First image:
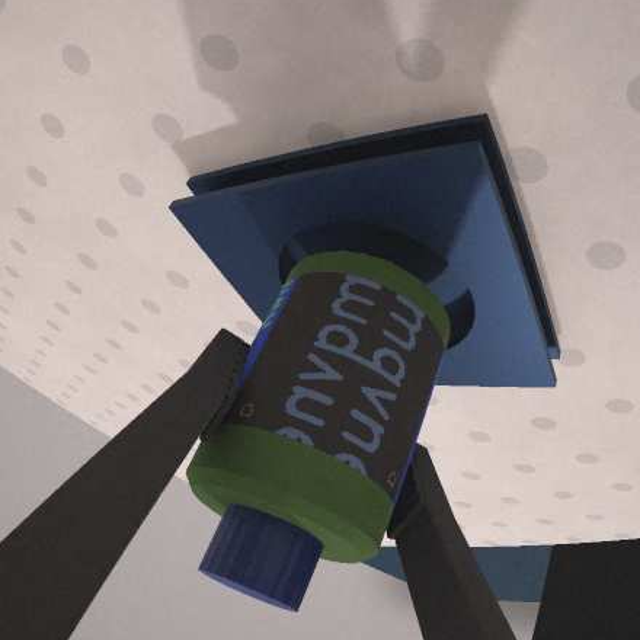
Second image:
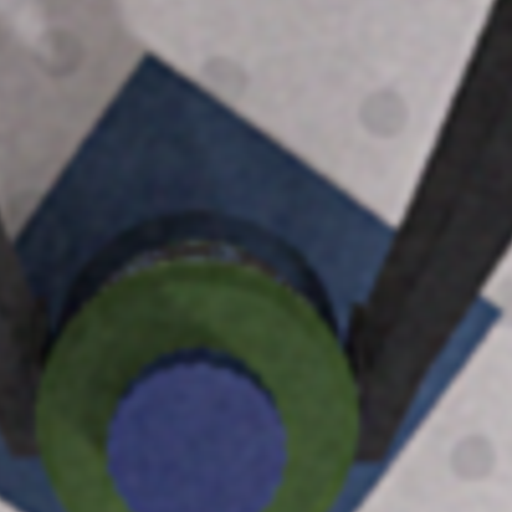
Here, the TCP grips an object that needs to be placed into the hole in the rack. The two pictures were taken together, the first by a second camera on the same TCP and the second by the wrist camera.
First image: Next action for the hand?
It's lined up and straight, so guide it straight in.
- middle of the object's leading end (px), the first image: [370, 305]
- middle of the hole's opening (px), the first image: [373, 297]
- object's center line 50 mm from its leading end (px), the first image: [273, 532]
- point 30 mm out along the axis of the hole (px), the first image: [325, 424]
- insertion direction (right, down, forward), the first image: [0.31, -0.77, 0.56]
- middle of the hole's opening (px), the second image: [197, 355]
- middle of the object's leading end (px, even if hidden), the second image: [198, 360]
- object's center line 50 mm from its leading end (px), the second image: [197, 429]
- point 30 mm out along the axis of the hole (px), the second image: [205, 390]
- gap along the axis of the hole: 2 mm
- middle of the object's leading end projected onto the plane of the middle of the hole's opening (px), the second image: [197, 358]
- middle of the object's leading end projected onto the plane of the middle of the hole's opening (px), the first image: [372, 298]
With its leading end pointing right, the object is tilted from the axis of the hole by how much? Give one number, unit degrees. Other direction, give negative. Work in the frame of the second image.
+2
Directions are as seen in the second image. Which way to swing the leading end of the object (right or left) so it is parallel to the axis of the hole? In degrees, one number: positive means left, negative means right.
+2
